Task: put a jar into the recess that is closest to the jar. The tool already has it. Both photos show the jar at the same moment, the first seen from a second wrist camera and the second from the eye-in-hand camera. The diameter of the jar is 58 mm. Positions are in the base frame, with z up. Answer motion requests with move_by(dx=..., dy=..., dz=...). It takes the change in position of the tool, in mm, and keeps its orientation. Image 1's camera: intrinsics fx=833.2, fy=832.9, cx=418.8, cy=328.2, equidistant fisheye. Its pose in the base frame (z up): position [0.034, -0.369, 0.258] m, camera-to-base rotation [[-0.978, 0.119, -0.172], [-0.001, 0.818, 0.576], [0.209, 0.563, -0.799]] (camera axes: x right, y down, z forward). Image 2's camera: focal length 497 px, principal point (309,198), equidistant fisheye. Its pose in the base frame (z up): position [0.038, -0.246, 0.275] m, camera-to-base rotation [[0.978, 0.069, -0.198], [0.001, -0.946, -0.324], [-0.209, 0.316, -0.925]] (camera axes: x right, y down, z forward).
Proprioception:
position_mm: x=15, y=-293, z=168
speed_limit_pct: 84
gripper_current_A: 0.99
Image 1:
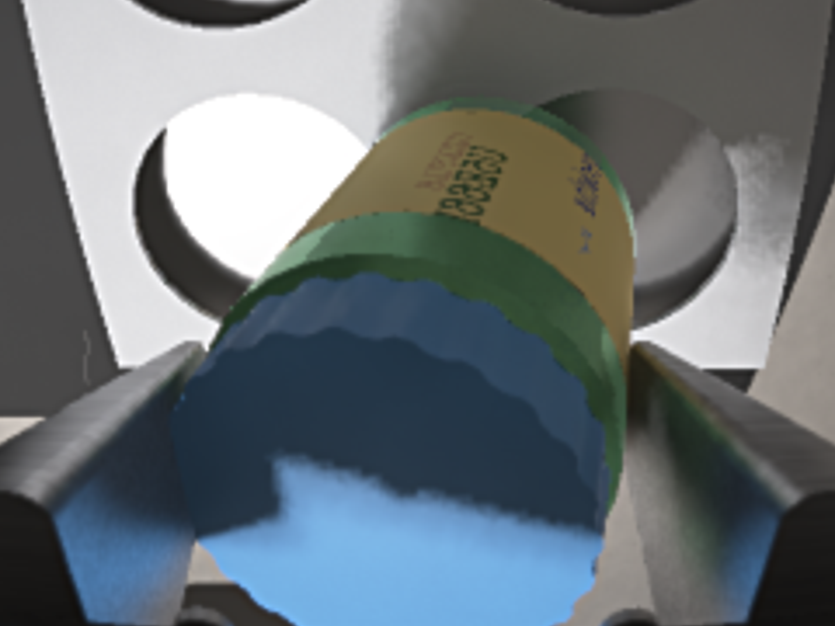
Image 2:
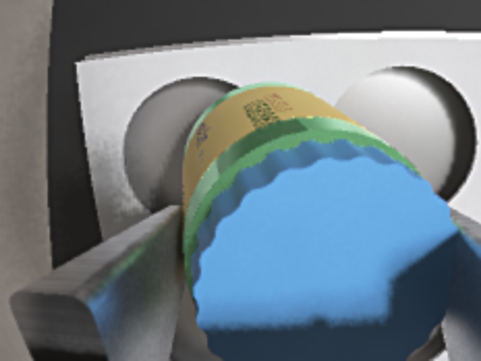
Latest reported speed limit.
84%
